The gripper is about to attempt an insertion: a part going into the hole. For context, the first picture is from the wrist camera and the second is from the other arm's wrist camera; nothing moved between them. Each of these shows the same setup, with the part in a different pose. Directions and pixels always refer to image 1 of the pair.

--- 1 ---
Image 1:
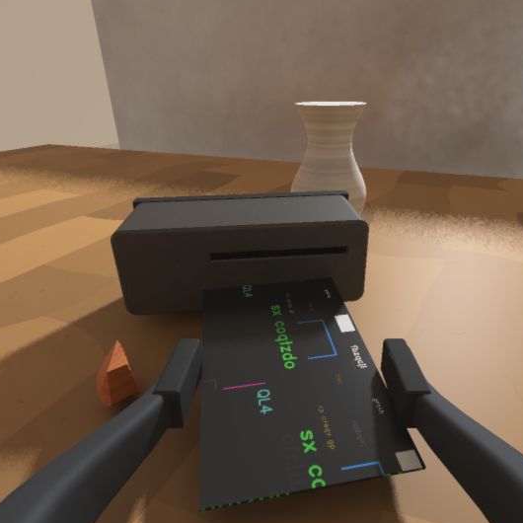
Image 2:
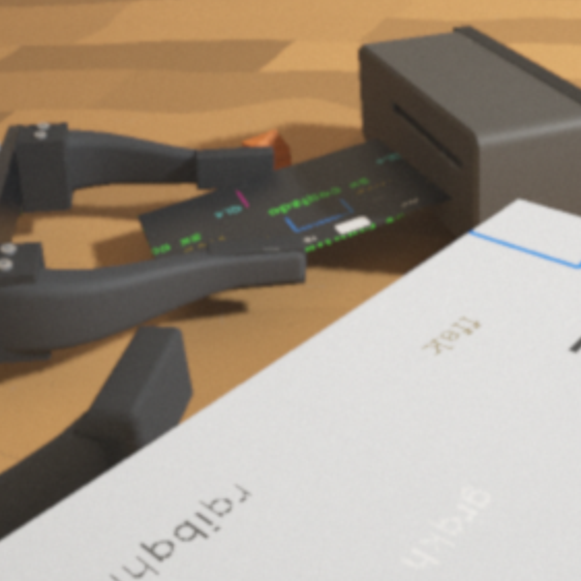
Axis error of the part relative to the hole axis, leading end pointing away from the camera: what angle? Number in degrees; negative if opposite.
-6
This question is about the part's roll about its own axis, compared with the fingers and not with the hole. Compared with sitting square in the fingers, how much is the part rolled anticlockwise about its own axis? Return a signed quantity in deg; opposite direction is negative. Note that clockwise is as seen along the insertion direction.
0
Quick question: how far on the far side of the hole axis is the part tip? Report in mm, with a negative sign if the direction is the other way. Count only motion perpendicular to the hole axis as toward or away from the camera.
12
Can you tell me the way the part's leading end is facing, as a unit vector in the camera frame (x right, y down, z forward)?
[-0.18, -0.52, 0.84]

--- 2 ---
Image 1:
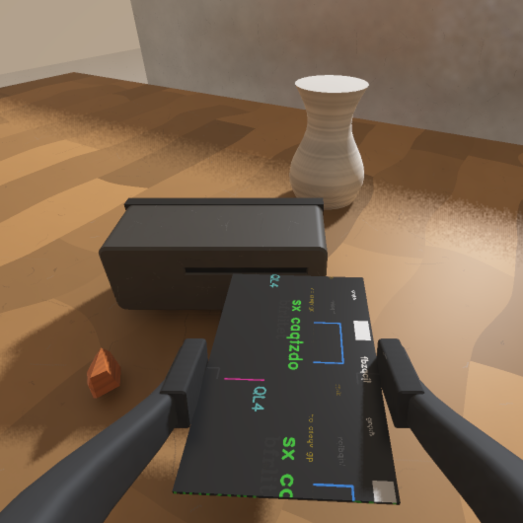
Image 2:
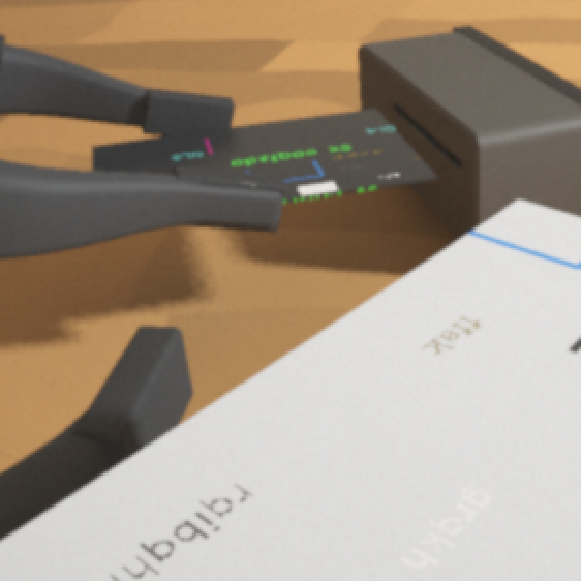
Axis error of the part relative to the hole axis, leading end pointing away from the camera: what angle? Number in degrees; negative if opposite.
1
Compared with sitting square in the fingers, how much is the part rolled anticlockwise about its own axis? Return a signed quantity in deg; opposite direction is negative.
0
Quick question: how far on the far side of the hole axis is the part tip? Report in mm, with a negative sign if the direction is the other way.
-11
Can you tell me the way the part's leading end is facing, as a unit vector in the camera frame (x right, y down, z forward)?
[0.05, -0.59, 0.80]

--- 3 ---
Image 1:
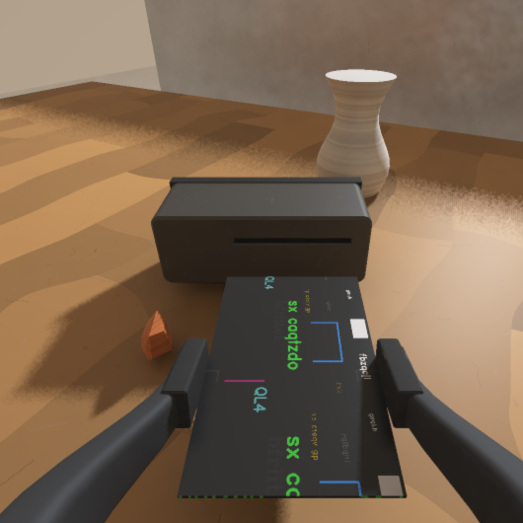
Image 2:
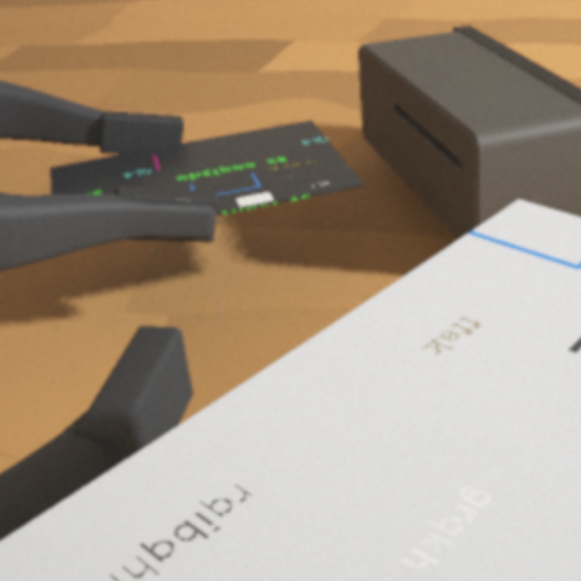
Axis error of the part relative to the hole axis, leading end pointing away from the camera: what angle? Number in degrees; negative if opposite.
0
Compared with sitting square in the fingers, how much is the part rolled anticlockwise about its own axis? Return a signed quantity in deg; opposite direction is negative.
0
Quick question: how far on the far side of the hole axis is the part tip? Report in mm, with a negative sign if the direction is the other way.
0
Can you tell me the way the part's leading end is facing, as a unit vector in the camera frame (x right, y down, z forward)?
[0.00, -0.58, 0.81]
